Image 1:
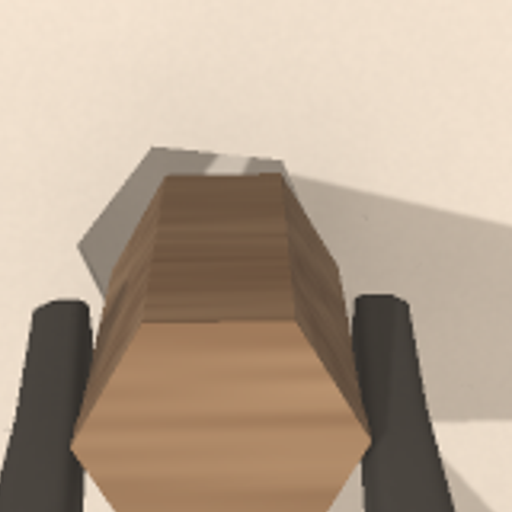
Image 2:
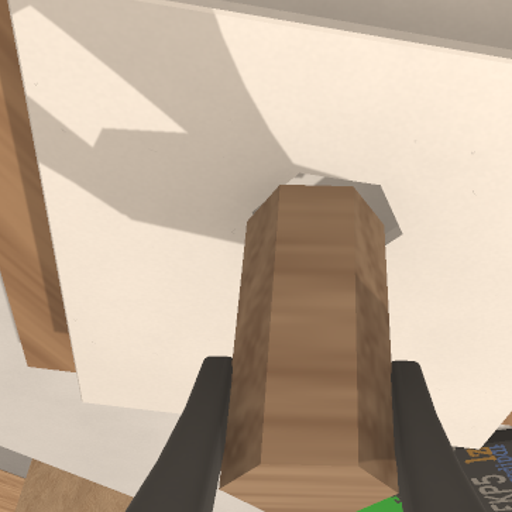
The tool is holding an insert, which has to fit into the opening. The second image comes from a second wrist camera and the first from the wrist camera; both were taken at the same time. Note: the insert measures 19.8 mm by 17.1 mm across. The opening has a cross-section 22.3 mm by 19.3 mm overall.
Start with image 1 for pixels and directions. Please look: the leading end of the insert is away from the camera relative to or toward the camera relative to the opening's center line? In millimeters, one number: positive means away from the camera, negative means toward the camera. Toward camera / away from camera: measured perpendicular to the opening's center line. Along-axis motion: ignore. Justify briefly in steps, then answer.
Image 1: leading end at [225, 269], opening at [204, 258]
Image 2: leading end at [315, 223], opening at [328, 223]
Let g be the gap along the axis, d the offset away from image 1's camera, and s the offset to the right in image 1
s ≈ 1.7 mm
In image 1 it looks 1.0 mm out along the axis: 0.35 g + 0.93 d - 0.02 s = 1.0
In image 2 it looks 0.1 mm out along the axis: 0.77 g - 0.63 d + 0.03 s = 0.1
Solving: g = 0.7 mm, d = 0.8 mm
Answer: 0.8

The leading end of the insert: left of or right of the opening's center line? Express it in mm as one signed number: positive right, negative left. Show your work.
Leading end at [225, 269], opening at [204, 258]
Gap along the axis ≈ 0.7 mm
Pushed straight in, it lands at [225, 266]
Its miss has a component of 19.9 px right
Scale that way ≈ 11.45 px/mm
Offset = 19.9 / 11.45 = 1.7 mm
Answer: 1.7

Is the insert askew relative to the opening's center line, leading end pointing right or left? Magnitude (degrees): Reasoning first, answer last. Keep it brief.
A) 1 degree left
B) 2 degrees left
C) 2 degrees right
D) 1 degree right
Leading end at [225, 269]
30 mm back along its center line: [222, 405]
If it were straight, that would be at [237, 423]
The difference has a component of 14.4 px left
At about 14.37 px/mm, that's 14.4 / 14.37 = 1.0 mm
Its rear end leans asin(1.0 / 30) = 2° that way, so its leading end points right
Answer: C

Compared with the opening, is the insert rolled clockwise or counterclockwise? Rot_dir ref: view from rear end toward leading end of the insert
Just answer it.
counterclockwise

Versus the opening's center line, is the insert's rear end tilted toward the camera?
yes

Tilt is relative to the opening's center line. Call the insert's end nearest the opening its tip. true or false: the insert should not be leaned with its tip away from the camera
true

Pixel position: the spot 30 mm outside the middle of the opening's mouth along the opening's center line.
[211, 410]

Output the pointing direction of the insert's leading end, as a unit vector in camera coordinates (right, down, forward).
[-0.03, -0.29, 0.96]

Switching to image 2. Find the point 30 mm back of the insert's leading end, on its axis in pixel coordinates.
[310, 431]

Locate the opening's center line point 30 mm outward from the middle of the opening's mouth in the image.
[316, 423]

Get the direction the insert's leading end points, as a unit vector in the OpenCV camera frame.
[0.01, -0.76, 0.65]

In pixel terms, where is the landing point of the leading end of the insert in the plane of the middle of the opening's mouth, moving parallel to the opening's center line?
[315, 219]
